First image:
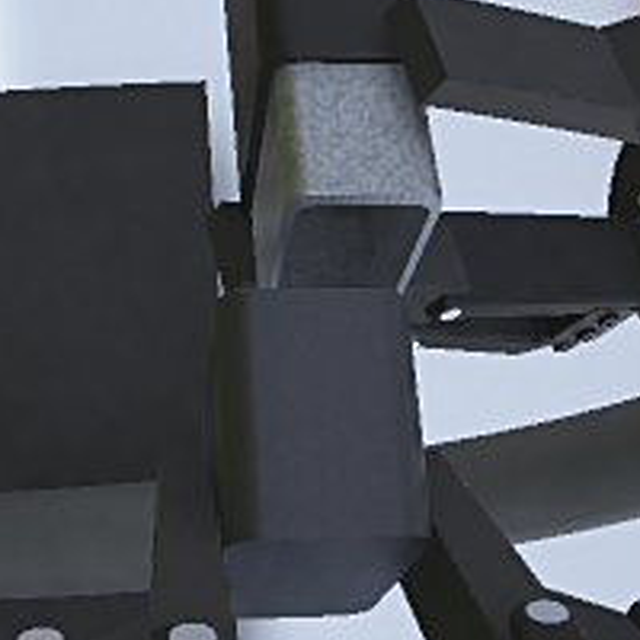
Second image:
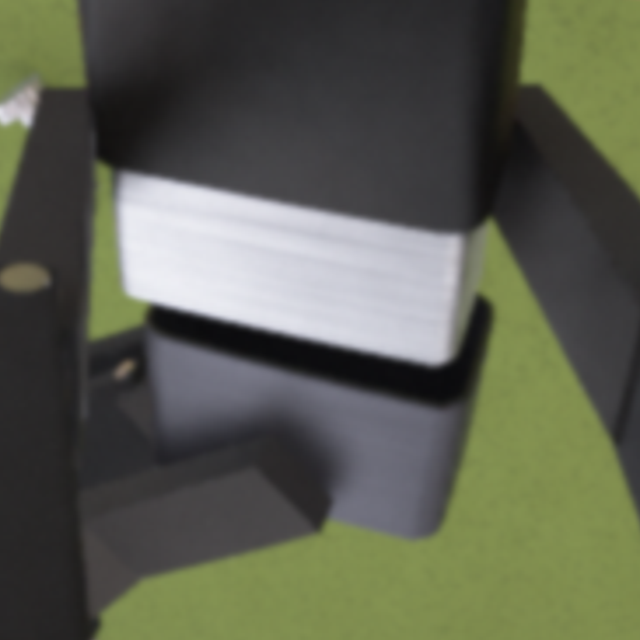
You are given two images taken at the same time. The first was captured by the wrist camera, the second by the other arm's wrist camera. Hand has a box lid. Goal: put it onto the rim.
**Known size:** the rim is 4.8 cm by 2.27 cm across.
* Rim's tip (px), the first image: [343, 271]
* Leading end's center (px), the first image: [293, 365]
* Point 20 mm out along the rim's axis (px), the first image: [356, 390]
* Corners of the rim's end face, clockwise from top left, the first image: [288, 195], [448, 193], [385, 330], [259, 334]
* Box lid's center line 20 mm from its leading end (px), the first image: [302, 492]
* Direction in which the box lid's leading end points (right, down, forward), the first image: [-0.03, -0.92, 0.39]
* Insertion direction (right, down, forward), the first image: [-0.05, -0.93, 0.35]
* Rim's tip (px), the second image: [302, 276]
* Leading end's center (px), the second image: [321, 314]
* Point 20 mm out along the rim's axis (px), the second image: [300, 374]
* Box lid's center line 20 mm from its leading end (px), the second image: [314, 399]
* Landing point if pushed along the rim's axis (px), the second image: [324, 238]
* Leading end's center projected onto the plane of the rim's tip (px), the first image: [285, 273]

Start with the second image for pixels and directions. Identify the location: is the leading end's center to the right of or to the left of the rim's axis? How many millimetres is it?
3 mm right

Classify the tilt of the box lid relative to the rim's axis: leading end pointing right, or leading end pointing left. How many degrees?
1° right

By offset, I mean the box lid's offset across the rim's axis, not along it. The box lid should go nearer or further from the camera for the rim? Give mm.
Nearer, 9 mm.

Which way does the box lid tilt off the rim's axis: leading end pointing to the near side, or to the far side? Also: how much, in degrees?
2° to the near side
